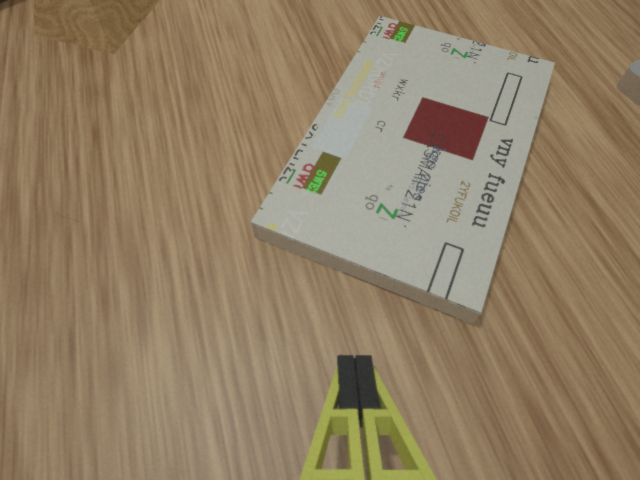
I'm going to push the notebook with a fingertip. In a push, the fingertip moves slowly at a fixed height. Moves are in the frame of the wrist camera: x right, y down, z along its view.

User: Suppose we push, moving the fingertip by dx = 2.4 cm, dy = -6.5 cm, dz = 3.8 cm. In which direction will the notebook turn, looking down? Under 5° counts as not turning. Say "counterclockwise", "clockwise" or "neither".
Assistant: neither
